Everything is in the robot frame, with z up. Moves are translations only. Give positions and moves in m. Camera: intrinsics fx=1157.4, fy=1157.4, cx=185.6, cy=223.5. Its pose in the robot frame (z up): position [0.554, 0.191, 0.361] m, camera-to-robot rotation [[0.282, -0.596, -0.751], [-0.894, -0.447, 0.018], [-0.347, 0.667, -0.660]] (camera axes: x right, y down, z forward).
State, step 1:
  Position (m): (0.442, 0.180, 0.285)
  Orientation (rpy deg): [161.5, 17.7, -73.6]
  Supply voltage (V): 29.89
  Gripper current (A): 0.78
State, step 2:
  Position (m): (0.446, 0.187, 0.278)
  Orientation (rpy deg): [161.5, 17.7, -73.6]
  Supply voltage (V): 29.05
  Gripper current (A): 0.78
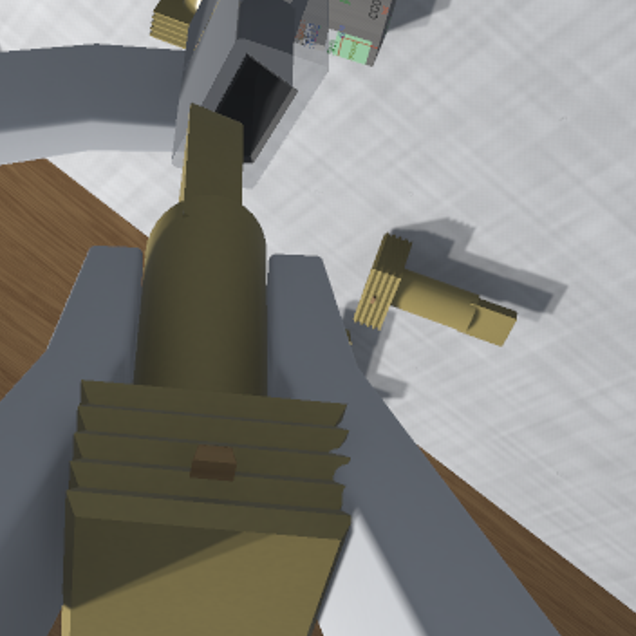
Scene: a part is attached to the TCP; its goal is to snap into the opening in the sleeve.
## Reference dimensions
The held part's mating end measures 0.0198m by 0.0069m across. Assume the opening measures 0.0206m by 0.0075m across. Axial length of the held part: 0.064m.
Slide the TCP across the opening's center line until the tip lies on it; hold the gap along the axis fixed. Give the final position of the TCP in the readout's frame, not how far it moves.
(0.444, 0.182, 0.277)
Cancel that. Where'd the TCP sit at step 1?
(0.442, 0.180, 0.285)
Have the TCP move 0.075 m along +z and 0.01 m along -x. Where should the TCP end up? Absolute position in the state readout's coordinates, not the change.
(0.436, 0.187, 0.353)
